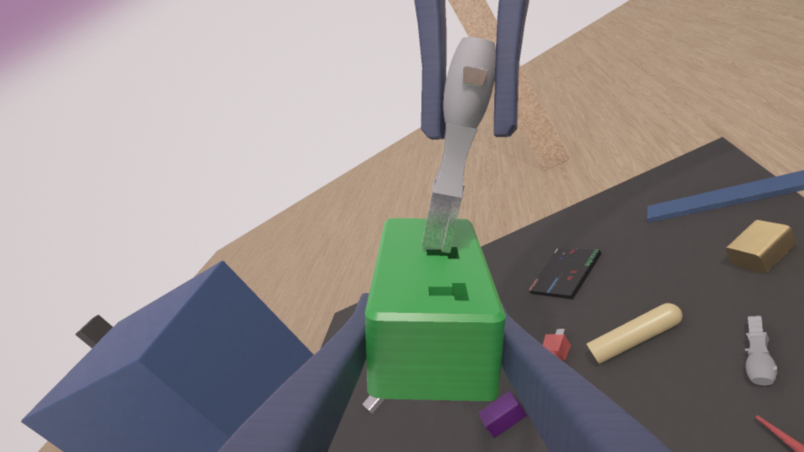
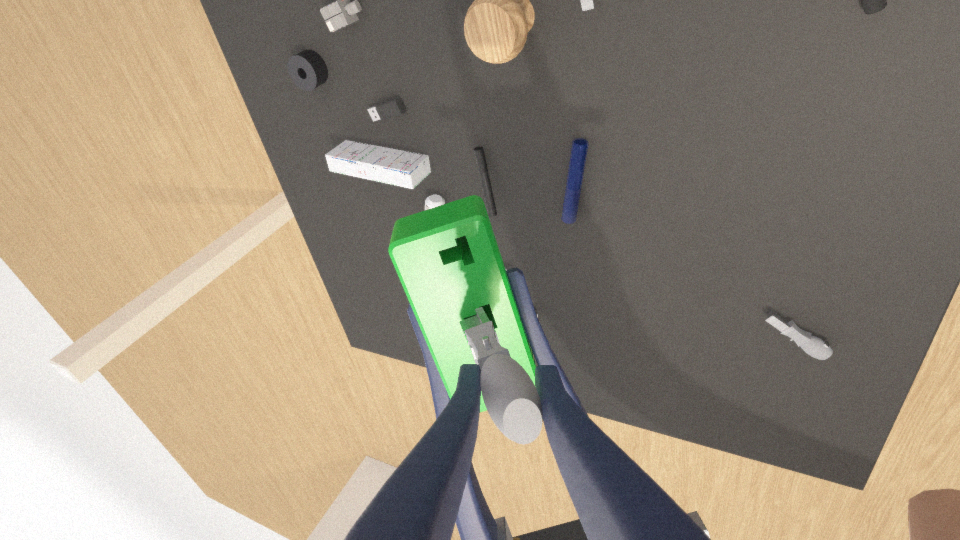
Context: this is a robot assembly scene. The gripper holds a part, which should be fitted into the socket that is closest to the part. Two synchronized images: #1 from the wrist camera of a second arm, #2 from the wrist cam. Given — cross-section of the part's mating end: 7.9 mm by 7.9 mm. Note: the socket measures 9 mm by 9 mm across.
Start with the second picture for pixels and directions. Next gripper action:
Tilt the part's tail end 9° left and 6° to the far side, pivoting on its tip. Shift the part 2.1 mm right and 0.5 mm to the far side. Then guide it straight in.
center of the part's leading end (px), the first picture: (435, 246)
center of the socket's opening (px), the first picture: (442, 252)
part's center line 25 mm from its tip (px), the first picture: (453, 159)
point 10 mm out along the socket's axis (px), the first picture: (443, 219)
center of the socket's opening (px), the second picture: (479, 320)
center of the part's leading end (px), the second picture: (472, 321)
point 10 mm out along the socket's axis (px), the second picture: (481, 337)
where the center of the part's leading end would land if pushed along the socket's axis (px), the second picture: (472, 319)
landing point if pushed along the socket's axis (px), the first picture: (435, 251)
